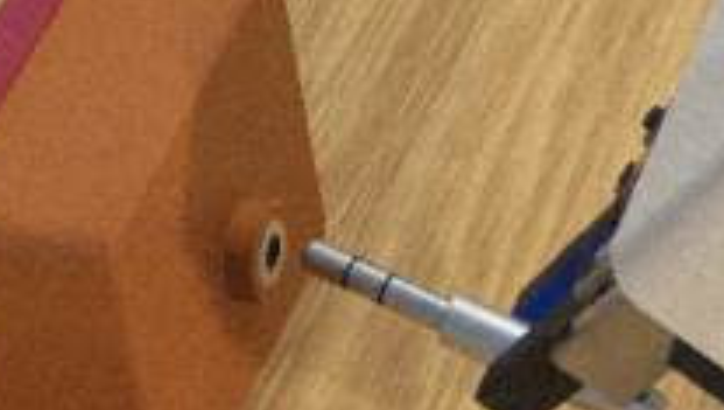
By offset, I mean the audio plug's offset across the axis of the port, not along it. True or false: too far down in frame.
False
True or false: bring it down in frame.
True
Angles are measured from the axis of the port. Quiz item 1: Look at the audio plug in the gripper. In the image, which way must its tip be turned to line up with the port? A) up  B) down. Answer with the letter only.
B
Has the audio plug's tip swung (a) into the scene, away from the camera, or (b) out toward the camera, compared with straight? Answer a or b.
a
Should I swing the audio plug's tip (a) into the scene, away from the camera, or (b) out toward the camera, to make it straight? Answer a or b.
b
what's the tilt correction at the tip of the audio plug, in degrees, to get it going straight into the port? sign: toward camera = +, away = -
+2.6°
